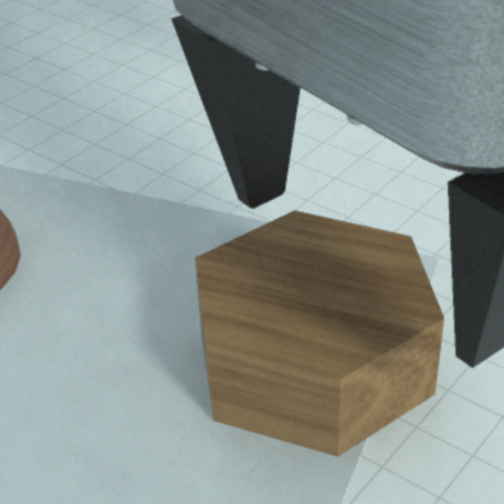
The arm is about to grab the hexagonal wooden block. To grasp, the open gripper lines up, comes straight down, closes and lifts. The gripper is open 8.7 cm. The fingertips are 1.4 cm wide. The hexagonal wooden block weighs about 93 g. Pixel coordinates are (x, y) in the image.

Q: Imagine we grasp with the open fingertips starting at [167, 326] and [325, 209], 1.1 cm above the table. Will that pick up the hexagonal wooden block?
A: No
